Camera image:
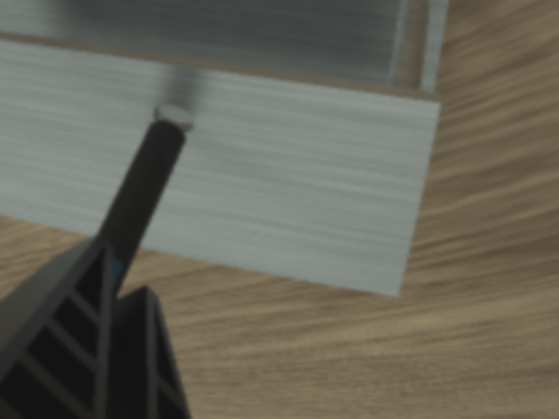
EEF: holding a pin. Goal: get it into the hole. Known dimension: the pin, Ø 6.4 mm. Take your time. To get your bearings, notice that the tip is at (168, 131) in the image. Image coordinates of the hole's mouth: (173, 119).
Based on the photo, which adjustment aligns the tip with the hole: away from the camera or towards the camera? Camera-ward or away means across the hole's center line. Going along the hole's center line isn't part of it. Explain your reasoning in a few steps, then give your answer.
Tip at (168, 131), hole at (173, 119)
Gap along the axis ≈ 1.5 mm
Pushed straight in, it lands at (171, 123)
Its miss has a component of 5.3 px away from the camera
Scale that way ≈ 3.37 px/mm
Offset = 5.3 / 3.37 = 1.6 mm
Final answer: Towards

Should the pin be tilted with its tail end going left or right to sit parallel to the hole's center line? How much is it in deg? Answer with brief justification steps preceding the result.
Tip at (168, 131)
20 mm back along its center line: (122, 231)
If it were straight, that would be at (128, 236)
The difference has a component of 7.7 px left
At about 6.76 px/mm, that's 7.7 / 6.76 = 1.1 mm
Its tail end leans asin(1.1 / 20) = 3° that way, so its tip points right
Final answer: 3 deg right

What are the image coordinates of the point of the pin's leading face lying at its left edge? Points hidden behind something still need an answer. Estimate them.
(154, 124)

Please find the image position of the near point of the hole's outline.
(178, 107)

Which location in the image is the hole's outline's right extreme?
(193, 126)
